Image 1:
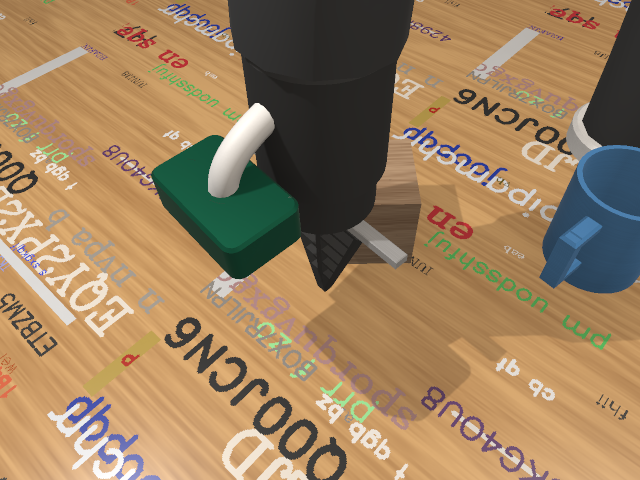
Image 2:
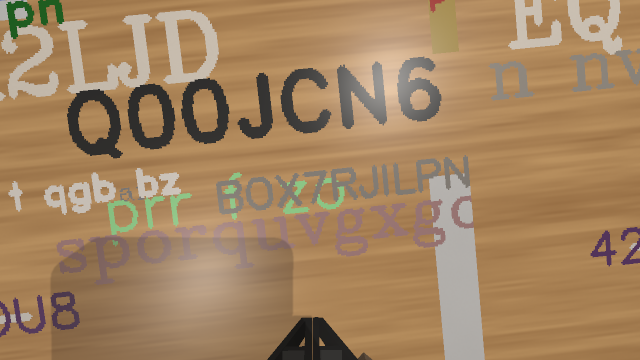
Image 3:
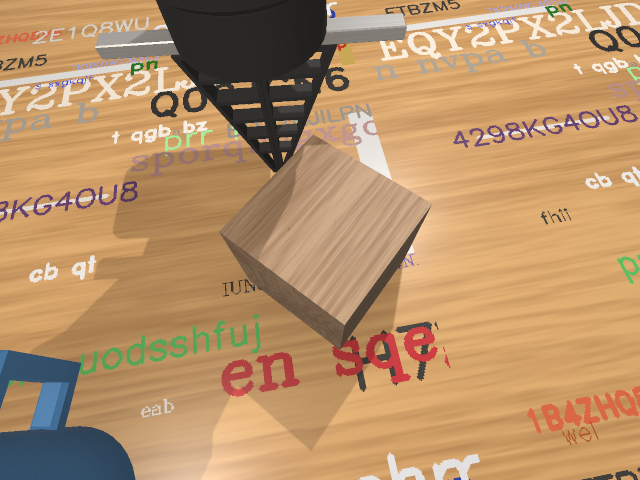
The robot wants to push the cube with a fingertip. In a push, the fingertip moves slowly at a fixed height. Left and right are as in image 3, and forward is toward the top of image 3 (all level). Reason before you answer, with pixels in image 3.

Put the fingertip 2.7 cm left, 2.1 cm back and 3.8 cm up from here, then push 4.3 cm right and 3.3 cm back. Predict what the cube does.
Center of mass: [327, 248]
Path: [215, 157] to [299, 213]
The line of the push goes through the center of mass.
That leaves almost no lever to turn it.
Answer: It slides along with almost no turn.
